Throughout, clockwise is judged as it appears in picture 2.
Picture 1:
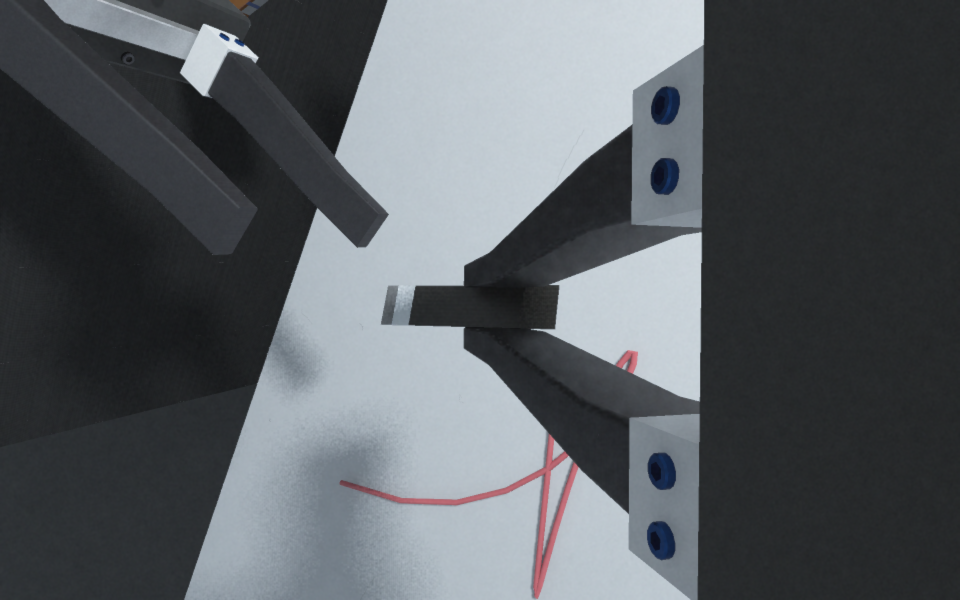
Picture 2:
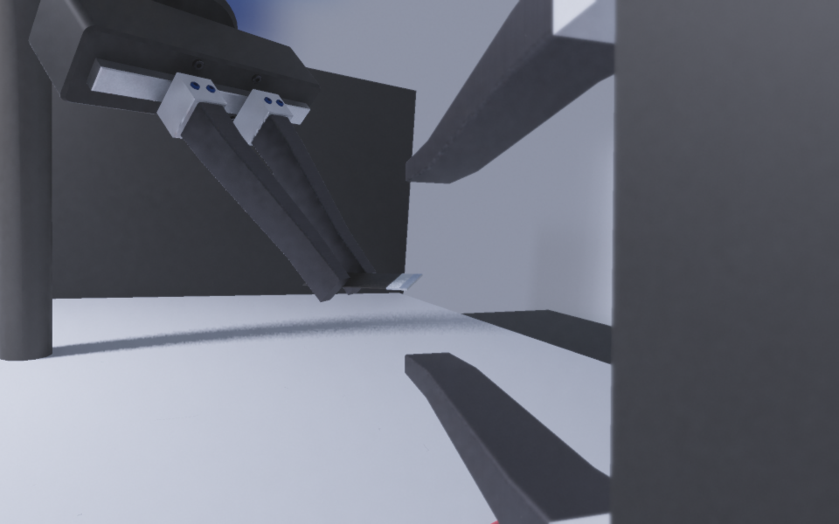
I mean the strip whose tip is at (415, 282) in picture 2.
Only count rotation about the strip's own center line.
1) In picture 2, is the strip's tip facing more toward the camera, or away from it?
Toward
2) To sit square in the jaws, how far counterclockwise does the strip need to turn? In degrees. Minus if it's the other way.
-19
